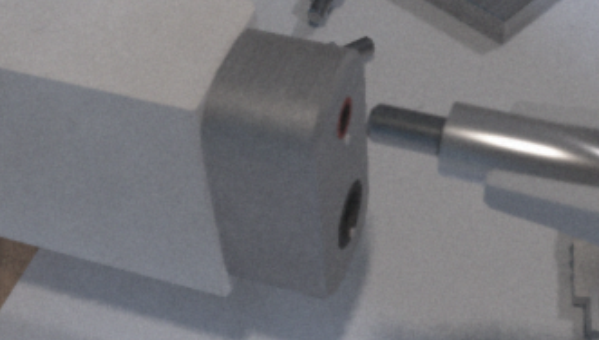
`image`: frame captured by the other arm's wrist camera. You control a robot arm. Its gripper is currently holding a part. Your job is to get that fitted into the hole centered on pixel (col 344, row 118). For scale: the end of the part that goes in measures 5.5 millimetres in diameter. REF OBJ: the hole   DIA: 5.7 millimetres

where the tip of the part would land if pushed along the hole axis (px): (269, 99)
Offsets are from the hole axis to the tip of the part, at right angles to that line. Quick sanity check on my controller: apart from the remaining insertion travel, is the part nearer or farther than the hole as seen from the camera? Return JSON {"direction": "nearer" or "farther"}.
{"direction": "nearer"}
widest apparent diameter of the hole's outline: 32 px
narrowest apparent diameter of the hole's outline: 8 px
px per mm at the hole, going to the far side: 1.4
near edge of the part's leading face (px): (367, 120)
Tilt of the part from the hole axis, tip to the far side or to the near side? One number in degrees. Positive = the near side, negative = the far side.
0
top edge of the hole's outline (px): (348, 102)
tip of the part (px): (370, 121)
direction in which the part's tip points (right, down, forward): [-0.94, -0.23, 0.26]
